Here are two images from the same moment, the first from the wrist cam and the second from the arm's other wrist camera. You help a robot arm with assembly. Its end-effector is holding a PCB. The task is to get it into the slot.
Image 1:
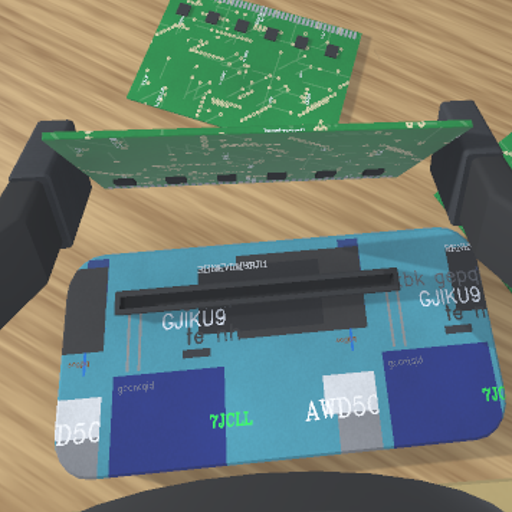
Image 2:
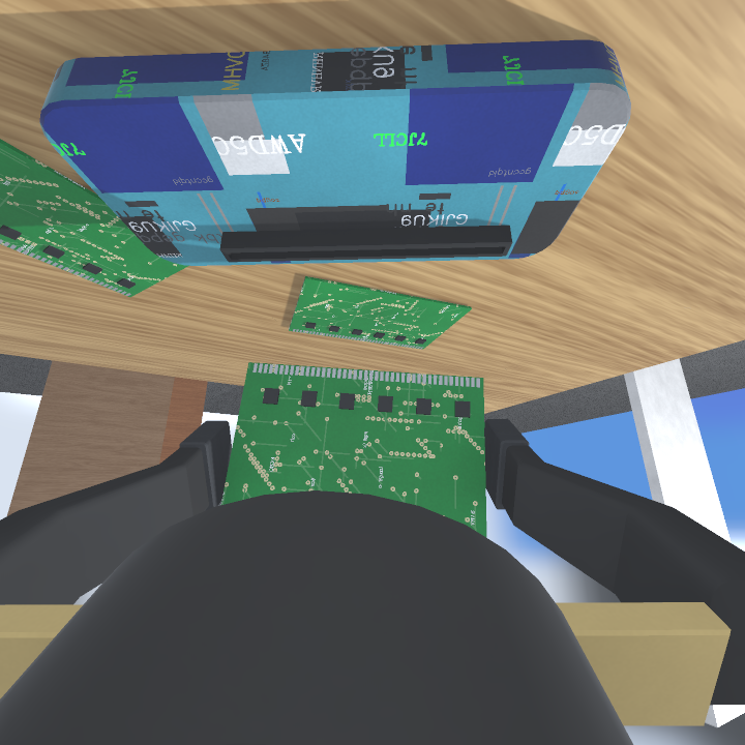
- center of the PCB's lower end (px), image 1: x=255, y=180
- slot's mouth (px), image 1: x=258, y=291
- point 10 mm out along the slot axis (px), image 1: x=257, y=291
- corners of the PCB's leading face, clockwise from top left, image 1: x=113, y=183, x=389, y=172, x=390, y=177, x=112, y=188
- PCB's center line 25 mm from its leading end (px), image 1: x=259, y=163
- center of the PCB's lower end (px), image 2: x=365, y=370
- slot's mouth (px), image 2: x=365, y=253
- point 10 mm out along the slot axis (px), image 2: x=365, y=279
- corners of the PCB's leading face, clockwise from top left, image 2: x=254, y=362, x=477, y=377, x=476, y=378, x=255, y=363
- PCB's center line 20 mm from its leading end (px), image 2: x=360, y=422
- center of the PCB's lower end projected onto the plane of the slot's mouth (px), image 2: x=365, y=300
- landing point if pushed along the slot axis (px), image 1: x=258, y=195
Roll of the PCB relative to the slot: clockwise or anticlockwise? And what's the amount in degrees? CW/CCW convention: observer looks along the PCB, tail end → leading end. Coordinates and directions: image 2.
1° clockwise
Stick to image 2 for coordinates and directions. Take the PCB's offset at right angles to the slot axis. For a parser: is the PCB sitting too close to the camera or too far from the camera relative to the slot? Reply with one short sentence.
It is too far from the camera.
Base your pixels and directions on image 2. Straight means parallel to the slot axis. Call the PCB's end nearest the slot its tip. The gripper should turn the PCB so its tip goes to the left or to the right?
So the tip goes to the left.
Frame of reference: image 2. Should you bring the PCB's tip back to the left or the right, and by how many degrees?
The left, 4°
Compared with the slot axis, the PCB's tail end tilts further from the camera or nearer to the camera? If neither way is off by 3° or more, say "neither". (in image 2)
neither
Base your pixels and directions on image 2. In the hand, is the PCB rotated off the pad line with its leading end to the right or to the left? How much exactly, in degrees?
4° right
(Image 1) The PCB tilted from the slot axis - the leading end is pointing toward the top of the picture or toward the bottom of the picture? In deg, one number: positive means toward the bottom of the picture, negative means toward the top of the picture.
0
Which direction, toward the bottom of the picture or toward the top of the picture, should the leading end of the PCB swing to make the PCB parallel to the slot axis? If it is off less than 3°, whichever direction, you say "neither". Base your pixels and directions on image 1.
neither
